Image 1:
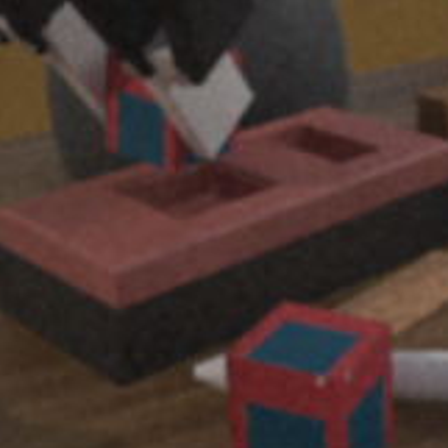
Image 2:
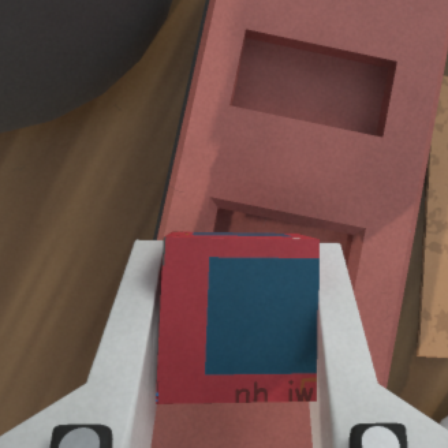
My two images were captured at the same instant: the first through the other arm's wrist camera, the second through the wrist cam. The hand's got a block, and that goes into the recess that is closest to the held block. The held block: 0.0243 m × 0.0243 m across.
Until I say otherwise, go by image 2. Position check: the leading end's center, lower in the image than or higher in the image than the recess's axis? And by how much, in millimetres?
0.8 mm higher
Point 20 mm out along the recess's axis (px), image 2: (275, 313)
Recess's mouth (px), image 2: (272, 292)
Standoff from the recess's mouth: 8.1 mm
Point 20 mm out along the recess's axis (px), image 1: (189, 111)
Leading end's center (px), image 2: (233, 296)
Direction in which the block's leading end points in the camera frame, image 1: [-0.05, 0.96, 0.28]
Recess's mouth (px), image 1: (194, 185)
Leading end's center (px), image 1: (171, 149)
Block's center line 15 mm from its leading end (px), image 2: (237, 308)
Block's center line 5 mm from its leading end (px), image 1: (172, 131)
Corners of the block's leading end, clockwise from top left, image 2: (172, 231), (296, 233), (294, 361), (166, 362)
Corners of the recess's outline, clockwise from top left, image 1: (114, 186), (203, 158), (274, 183), (182, 216)
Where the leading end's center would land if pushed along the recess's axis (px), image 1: (173, 179)

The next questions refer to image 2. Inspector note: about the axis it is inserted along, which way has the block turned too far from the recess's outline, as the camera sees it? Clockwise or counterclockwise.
counterclockwise

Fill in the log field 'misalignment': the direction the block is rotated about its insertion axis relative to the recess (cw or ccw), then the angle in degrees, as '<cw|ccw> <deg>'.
ccw 10

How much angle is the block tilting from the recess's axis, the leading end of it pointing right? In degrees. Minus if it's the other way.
-4

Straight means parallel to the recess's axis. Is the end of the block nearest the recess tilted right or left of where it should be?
left
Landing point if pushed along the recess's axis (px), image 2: (234, 288)

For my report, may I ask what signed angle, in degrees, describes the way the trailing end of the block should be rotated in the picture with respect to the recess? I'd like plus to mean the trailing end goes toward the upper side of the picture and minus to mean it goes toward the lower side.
-3°

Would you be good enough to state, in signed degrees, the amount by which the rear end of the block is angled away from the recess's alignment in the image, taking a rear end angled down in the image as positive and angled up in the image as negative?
-3°
